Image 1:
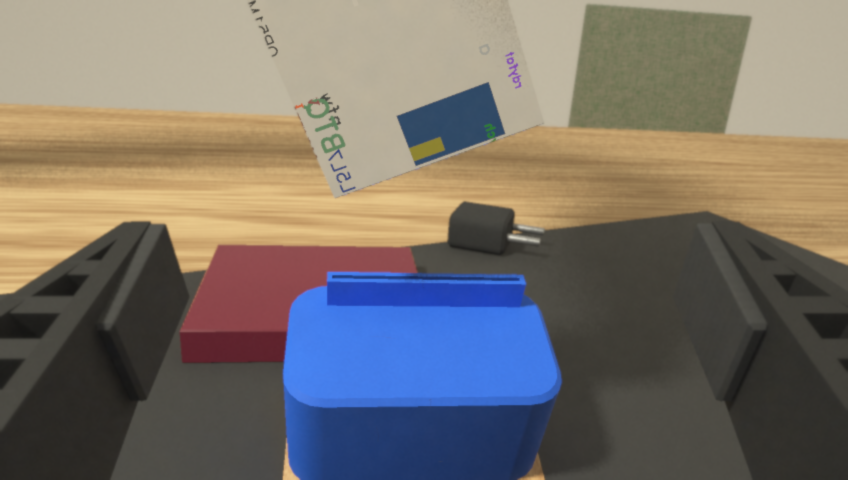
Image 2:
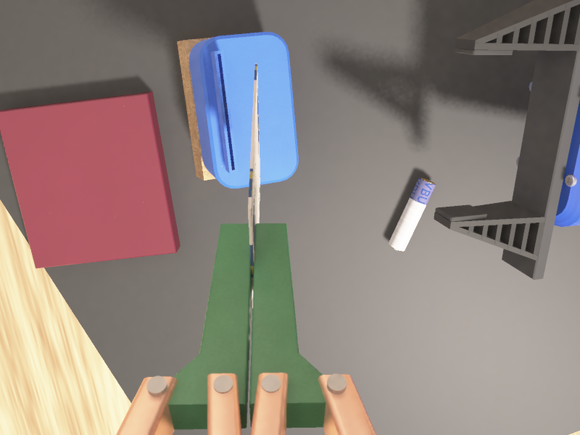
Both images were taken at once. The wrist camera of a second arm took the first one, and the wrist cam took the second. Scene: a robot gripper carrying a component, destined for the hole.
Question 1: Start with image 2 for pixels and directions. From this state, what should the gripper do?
Swing the component's rear end 14.2° to the right and 25.7° toward the top of the picture, pivoting on its tip. Twist it 2.1° anticlockwise, as seen from its rear end. Shift the component 4.6 mm to the left and 1.7 mm toward the top of the picture. Then push it straight in.
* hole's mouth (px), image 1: [427, 278]
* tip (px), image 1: [437, 161]
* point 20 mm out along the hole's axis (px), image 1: [435, 222]
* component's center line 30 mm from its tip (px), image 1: [392, 40]
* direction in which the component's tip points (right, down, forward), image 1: [0.34, 0.87, 0.37]
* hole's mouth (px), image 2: [226, 113]
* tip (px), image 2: [257, 125]
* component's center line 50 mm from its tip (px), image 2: [255, 202]
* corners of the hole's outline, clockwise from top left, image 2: [217, 55], [220, 55], [234, 168], [231, 168]
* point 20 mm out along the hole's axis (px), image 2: [235, 117]
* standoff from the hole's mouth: 41.6 mm
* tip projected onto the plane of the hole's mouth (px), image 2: [236, 117]
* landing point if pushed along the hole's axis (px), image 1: [421, 288]
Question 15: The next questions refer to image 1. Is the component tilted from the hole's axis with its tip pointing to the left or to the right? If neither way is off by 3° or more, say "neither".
right
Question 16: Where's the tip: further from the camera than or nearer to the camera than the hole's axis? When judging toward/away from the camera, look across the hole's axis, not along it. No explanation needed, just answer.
nearer
